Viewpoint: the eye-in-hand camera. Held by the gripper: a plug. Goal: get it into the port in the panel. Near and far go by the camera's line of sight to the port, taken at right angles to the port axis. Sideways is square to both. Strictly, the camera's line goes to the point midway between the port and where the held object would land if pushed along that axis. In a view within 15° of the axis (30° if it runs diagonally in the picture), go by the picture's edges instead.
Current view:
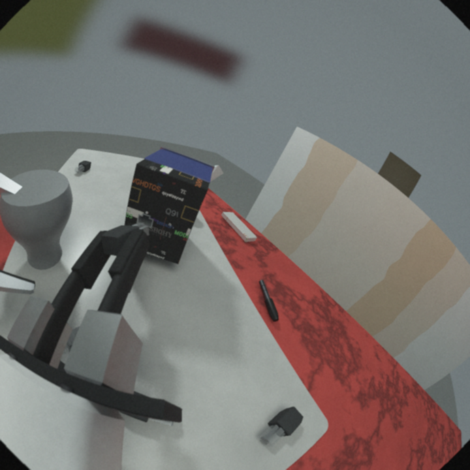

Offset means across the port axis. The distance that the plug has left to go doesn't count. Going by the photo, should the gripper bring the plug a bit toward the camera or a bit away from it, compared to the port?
A bit away from the camera, 5 mm.
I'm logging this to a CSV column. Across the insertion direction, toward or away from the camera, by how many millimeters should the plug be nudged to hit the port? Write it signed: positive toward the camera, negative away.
-5
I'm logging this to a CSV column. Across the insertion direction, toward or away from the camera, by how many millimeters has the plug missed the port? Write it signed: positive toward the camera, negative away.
5
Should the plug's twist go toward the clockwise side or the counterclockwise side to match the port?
clockwise
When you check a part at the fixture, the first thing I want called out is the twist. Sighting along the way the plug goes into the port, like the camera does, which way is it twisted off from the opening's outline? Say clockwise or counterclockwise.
counterclockwise
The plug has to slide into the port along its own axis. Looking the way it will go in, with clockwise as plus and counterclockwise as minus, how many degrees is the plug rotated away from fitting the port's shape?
-24.5°
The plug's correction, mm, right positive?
-2 mm
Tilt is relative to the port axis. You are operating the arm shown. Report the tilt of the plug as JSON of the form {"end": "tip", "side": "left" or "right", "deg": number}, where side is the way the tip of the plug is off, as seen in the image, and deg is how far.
{"end": "tip", "side": "right", "deg": 19.8}
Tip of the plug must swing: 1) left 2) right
1
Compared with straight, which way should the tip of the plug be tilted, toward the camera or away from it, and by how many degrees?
Toward the camera, 5.1°
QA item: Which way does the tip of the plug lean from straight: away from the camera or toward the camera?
The tip leans 5.1° away from the camera.
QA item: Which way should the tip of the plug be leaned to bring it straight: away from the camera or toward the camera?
The tip should be leaned 5.1° toward the camera.
